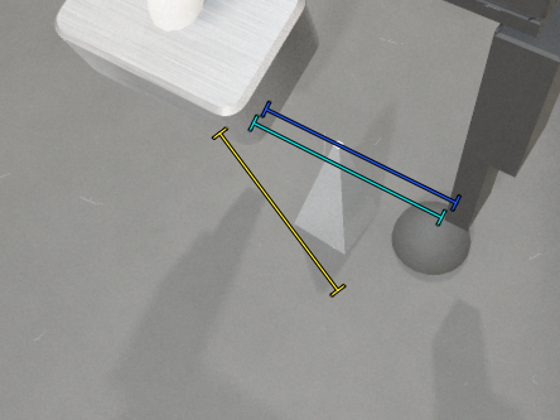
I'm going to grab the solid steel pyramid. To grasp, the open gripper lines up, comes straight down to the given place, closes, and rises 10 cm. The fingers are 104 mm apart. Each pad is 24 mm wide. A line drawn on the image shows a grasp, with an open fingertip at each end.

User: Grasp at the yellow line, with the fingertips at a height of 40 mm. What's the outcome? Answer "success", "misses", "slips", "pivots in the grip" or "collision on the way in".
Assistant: misses
